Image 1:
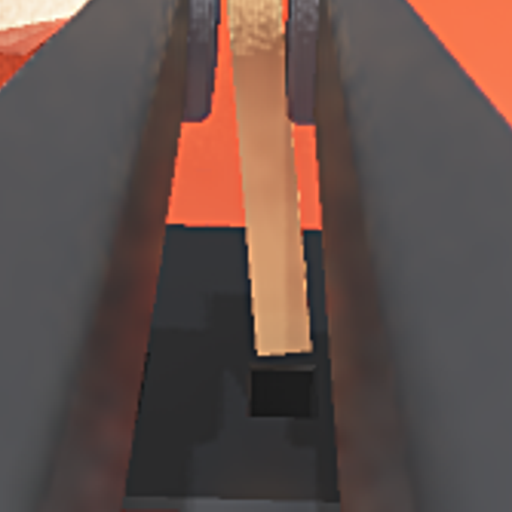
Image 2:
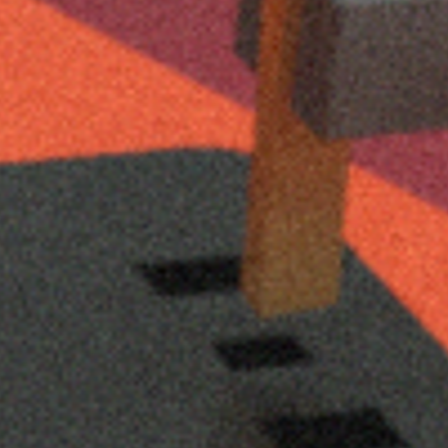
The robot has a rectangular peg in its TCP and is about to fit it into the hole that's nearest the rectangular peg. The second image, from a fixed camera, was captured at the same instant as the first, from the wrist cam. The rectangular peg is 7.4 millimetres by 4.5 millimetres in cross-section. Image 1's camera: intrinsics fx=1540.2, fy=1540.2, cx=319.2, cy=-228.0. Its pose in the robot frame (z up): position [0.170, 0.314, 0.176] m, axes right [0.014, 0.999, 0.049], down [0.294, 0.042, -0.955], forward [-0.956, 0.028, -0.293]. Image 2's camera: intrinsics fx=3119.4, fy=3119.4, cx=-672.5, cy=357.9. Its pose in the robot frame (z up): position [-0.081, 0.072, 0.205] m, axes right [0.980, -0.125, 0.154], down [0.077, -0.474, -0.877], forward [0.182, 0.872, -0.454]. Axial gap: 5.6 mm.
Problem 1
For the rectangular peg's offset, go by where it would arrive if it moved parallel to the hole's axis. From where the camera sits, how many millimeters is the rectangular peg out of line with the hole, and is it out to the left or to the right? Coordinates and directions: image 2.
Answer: 2 mm, to the right
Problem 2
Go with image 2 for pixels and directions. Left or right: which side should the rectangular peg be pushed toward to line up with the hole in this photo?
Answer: left
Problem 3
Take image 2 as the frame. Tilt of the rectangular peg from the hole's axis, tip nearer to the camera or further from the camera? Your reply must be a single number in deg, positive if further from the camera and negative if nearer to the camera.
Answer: 9
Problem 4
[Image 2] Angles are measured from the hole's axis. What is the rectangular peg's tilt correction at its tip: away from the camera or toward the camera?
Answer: The tip needs 9° toward the camera.
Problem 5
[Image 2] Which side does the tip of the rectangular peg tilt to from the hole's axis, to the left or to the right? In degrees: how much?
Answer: right, 2 degrees
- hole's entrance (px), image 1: (282, 390)
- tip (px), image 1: (283, 336)
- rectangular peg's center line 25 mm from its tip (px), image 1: (258, 44)
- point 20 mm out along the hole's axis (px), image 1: (292, 166)
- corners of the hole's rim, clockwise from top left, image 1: (252, 365), (312, 367), (314, 416), (250, 414)
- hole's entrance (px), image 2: (264, 351)
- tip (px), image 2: (288, 297)
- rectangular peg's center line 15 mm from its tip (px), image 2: (300, 163)
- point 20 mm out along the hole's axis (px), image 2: (288, 158)
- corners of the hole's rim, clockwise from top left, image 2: (211, 341), (296, 334), (319, 361), (233, 369)
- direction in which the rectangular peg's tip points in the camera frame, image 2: [0.11, 0.80, 0.60]
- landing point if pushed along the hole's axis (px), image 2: (281, 350)
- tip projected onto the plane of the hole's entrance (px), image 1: (281, 399)
